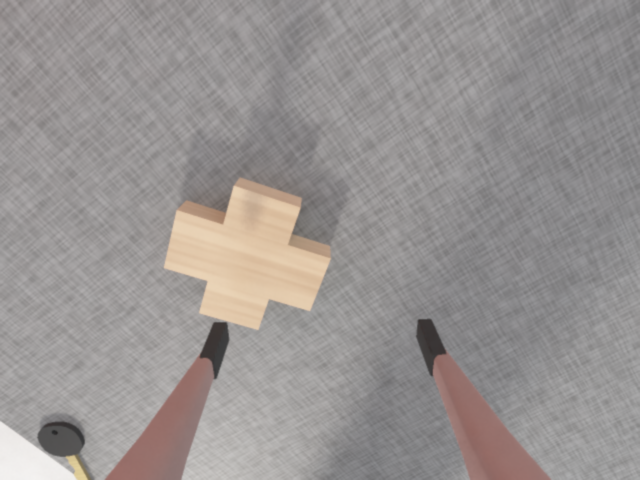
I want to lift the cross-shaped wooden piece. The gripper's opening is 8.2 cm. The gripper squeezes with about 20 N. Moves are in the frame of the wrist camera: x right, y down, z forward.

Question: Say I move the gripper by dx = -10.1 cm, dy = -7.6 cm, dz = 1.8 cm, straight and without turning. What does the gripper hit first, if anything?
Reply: The cross-shaped wooden piece
